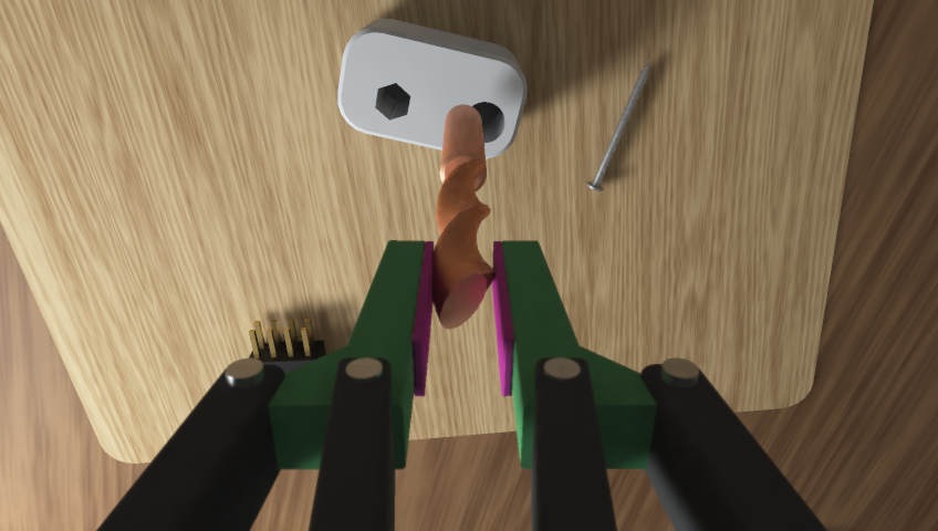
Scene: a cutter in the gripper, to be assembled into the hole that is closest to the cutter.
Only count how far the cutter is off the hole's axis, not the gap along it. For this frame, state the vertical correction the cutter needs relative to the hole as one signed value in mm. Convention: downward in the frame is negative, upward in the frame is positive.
-2.6 mm
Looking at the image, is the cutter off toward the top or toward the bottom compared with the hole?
It's off toward the top of the image.
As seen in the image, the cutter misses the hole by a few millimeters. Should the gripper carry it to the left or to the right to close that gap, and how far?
To the right, 7.6 mm
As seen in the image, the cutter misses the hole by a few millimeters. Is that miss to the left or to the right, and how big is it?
To the left, 7.6 mm
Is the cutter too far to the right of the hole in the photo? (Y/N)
N
